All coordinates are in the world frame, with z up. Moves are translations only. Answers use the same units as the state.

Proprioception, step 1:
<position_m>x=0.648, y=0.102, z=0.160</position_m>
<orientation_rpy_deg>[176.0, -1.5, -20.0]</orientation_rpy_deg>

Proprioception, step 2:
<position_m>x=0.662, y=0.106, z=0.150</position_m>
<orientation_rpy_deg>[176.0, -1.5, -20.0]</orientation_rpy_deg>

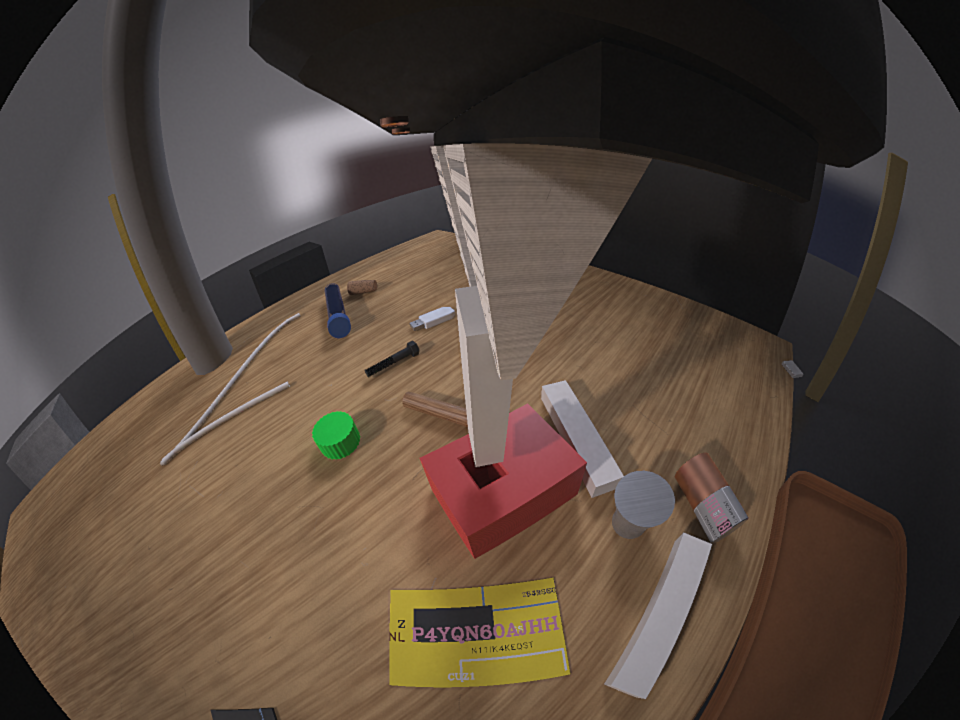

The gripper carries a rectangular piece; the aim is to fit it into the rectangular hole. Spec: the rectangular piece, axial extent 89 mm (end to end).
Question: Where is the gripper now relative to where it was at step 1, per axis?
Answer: x=0.014, y=0.004, z=-0.010
